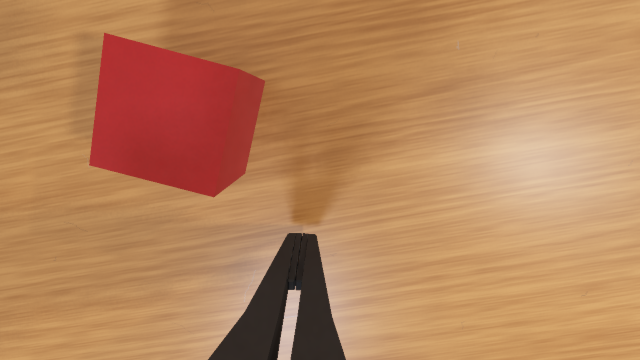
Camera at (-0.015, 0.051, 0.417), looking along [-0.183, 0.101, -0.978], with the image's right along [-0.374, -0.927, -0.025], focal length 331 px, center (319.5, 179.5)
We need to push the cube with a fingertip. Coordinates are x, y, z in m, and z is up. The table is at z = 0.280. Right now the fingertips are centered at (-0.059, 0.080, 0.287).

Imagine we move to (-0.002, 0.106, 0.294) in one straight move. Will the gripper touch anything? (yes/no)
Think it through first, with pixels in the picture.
Path of the gripper's tip: (302, 237) to (177, 131)
Height above the table: 0.007 m to 0.014 m
After 0.034 m, a finger hits the cube at (237, 179).
Answer: yes
